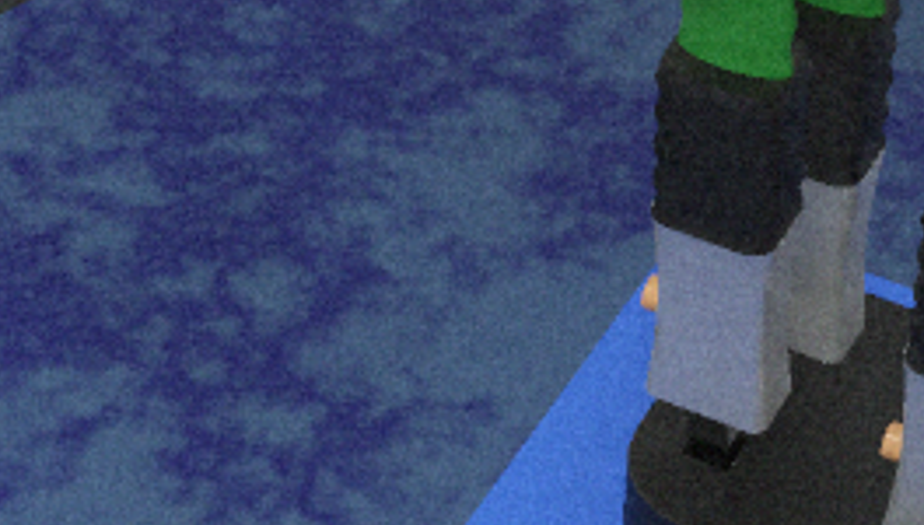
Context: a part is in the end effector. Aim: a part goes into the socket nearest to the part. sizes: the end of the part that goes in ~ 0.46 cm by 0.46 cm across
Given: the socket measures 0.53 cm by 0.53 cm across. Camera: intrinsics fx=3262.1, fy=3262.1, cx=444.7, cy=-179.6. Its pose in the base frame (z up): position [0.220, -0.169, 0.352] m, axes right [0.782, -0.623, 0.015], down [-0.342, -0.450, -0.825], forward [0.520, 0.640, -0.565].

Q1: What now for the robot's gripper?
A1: Tilt the part's top 2 degrees farther from the camera, pivoting on its leading end. Then push it straight in.

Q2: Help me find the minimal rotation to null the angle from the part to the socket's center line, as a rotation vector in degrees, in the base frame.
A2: [0, 3, 0]

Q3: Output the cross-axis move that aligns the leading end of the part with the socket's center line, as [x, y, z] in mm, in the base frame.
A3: [0.0, 0.0, 0.0]

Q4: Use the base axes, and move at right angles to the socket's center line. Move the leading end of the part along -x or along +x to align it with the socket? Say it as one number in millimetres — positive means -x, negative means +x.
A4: 0.0

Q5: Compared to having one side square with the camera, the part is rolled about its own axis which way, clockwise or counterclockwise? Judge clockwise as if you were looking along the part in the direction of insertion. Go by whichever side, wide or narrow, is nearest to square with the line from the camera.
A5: clockwise

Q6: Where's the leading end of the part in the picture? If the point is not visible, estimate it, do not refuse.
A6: (716, 428)

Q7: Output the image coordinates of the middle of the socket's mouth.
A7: (714, 444)

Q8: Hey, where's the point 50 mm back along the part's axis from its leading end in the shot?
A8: (734, 61)

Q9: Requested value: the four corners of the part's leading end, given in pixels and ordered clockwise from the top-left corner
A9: (705, 405), (745, 421), (727, 450), (686, 435)

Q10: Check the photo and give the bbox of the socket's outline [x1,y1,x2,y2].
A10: [680, 419, 748, 469]

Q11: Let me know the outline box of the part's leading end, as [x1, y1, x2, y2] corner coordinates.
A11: [686, 405, 745, 450]

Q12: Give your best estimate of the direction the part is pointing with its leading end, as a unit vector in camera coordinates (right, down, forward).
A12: [0.01, 0.81, 0.59]

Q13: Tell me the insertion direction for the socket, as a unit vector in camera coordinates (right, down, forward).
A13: [-0.02, 0.82, 0.57]

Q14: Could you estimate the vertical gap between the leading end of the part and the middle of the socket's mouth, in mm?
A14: 2.4 mm

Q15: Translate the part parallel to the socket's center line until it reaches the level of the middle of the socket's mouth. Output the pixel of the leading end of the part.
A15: (714, 444)
